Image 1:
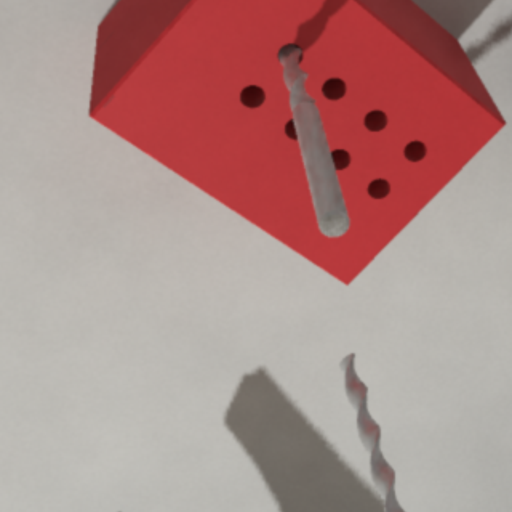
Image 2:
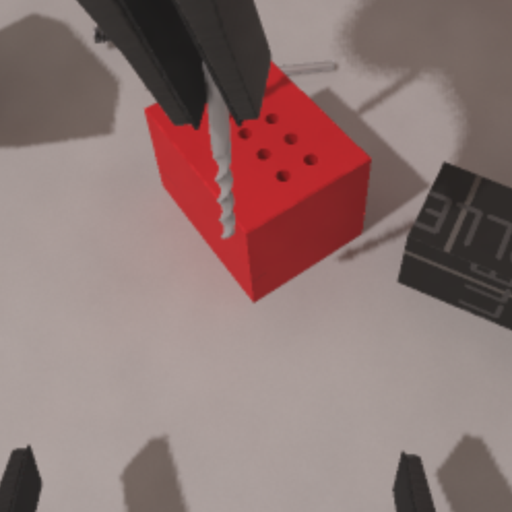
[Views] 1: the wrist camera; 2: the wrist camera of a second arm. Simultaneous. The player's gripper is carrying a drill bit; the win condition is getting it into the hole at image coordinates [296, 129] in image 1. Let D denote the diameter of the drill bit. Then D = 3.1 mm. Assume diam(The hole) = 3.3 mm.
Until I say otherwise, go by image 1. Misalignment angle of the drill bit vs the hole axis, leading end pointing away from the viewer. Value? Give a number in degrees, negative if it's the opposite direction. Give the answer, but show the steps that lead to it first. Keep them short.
If it were straight, the drill bit would be seen about 38° from end-on
It's seen about 46° from end-on
Its rear end leans 46 - 38 = 8° away from the viewer, so its leading end points toward the viewer
So: -8

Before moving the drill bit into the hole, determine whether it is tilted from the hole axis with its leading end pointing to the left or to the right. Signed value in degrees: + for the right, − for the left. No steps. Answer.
-3

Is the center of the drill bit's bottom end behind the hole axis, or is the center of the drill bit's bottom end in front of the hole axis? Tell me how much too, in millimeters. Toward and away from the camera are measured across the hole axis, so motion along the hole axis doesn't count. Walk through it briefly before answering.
Image 1: leading end at (347, 360), hole at (296, 129)
Image 2: leading end at (228, 234), hole at (245, 133)
Let g be the gap along the axis, d the offset away from image 1's camera, and s the offset to the right in image 1
s ≈ -0.6 mm
In image 1 it looks 33.4 mm out along the axis: 0.45 g + 0.89 d = 33.4
In image 2 it looks -19.0 mm out along the axis: 0.65 g - 0.75 d - 0.1 s = -19.0
Solving: g = 8.8 mm, d = 33.1 mm
So: 33.1 mm behind
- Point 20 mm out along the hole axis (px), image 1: (314, 202)
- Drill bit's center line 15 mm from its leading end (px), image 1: (371, 437)
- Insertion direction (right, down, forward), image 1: [-0.27, -0.48, 0.83]
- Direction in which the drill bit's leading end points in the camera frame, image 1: [-0.33, -0.58, 0.75]
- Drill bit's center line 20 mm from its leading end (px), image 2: (224, 184)
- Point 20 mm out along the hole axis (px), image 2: (239, 71)
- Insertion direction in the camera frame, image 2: [0.04, 0.58, 0.81]
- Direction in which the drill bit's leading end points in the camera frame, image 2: [-0.01, 0.47, 0.88]
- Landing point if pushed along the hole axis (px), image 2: (231, 257)
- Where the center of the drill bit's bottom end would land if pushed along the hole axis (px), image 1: (338, 323)
